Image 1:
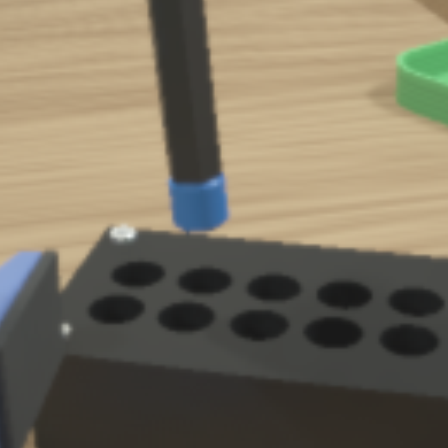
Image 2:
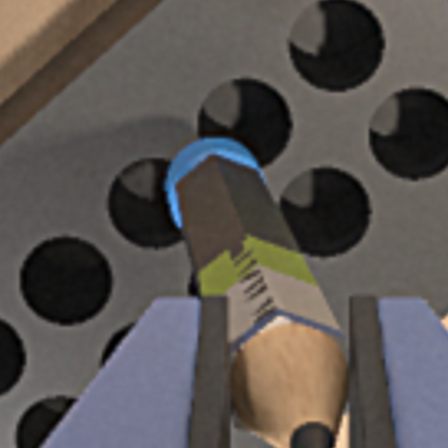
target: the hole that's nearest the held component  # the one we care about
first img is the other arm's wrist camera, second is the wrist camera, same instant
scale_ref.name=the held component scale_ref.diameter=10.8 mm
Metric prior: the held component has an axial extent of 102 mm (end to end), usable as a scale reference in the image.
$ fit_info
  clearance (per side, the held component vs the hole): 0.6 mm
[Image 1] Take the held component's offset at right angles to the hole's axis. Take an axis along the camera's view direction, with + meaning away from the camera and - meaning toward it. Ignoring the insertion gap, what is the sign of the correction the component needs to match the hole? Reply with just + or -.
+

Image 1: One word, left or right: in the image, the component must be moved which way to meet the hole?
left

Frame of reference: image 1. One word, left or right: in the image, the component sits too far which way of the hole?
right

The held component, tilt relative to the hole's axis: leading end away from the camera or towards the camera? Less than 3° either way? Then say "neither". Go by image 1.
neither
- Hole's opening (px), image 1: (186, 316)
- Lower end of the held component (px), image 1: (201, 222)
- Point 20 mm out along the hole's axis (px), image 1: (182, 229)
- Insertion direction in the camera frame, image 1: [-0.01, 0.88, 0.47]
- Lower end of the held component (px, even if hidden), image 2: (213, 183)
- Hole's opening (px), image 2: (244, 125)
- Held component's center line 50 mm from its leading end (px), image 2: (252, 284)
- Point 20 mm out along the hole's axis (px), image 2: (249, 162)
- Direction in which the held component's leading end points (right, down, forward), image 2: [-0.10, -0.24, 0.97]
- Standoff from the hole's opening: 23 mm
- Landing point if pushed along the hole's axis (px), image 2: (211, 139)
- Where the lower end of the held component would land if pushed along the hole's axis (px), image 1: (205, 322)
